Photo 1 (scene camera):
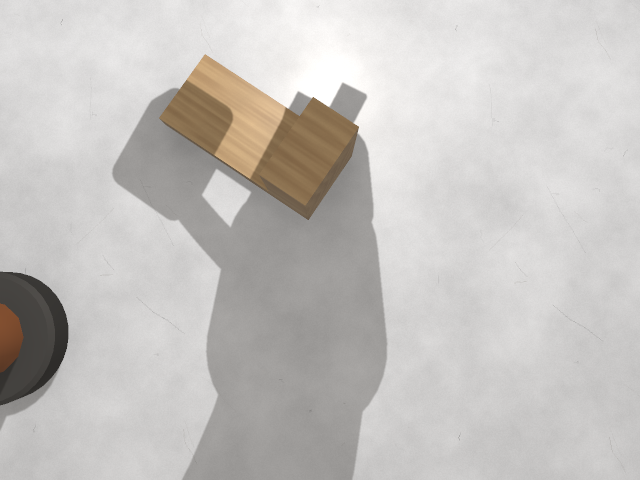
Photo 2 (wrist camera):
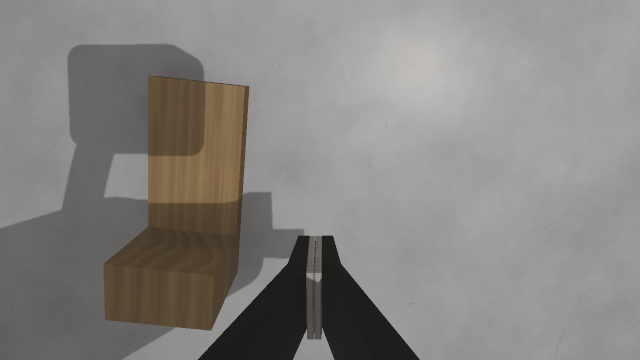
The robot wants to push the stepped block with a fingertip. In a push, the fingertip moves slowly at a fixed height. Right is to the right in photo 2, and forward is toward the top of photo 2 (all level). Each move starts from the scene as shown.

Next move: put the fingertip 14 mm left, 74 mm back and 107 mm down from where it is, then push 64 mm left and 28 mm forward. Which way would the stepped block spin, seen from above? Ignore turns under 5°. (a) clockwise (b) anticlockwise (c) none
a

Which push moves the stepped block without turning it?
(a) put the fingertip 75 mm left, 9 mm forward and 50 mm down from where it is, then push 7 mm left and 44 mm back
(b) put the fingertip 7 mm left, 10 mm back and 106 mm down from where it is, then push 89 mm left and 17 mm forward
(a)

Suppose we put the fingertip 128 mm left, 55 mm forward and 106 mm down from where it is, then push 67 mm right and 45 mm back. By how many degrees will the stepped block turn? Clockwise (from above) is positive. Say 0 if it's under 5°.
46

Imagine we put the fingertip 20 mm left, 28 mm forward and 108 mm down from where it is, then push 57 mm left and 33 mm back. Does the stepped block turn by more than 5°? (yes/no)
yes

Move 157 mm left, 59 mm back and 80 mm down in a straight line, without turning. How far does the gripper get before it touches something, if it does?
About 107 mm

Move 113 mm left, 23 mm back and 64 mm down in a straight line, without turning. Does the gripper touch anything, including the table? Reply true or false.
true
